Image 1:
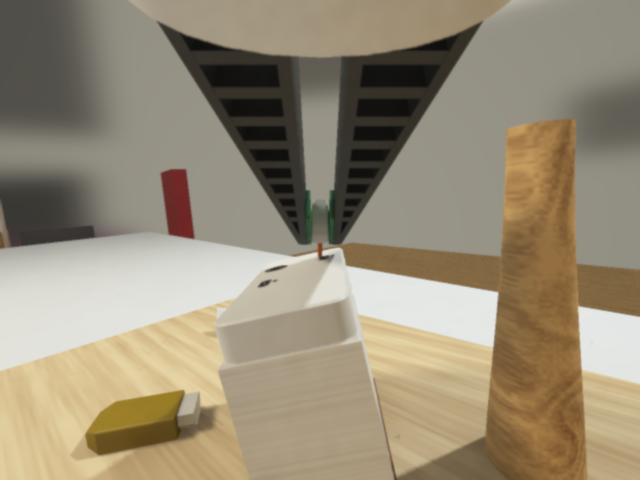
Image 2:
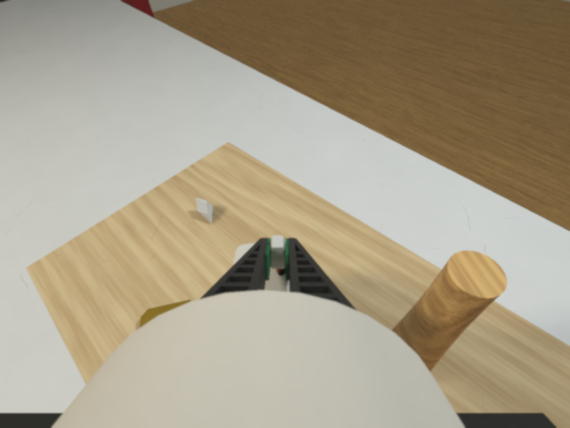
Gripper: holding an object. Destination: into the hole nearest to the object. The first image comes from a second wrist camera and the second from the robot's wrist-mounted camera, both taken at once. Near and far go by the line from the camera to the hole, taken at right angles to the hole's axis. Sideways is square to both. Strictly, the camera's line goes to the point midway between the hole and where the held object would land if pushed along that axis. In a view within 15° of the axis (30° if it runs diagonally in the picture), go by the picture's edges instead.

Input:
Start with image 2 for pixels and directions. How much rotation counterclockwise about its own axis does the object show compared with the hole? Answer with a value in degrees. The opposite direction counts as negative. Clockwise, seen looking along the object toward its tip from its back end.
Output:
+2
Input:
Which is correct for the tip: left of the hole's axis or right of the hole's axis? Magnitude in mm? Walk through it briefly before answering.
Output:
Tip at x=278, y=267, hole at x=281, y=267
Gap along the axis ≈ 1.3 mm
Pushed straight in, it lands at x=279, y=268
Its miss has a component of 2.6 px left
Scale that way ≈ 1.67 px/mm
Offset = 2.6 / 1.67 = 1.6 mm
So: left, 1.6 mm
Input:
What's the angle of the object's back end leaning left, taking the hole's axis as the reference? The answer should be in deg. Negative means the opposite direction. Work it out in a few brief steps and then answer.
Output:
Tip at x=278, y=267
20 mm back along its center line: x=277, y=248
If it were straight, that would be at x=269, y=249
The difference has a component of 7.8 px right
At about 1.84 px/mm, that's 7.8 / 1.84 = 4.2 mm
Its back end leans asin(4.2 / 20) = 12° that way, so its tip points left
So: -12
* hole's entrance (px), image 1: x=323, y=257
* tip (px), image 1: x=320, y=255
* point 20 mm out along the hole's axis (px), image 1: x=314, y=216
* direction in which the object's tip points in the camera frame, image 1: [0.00, 0.99, 0.13]
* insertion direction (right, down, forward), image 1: [0.23, 0.96, 0.13]
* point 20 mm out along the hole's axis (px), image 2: x=273, y=249
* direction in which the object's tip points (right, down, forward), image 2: [0.00, 0.65, 0.76]
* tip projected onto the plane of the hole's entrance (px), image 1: x=320, y=258
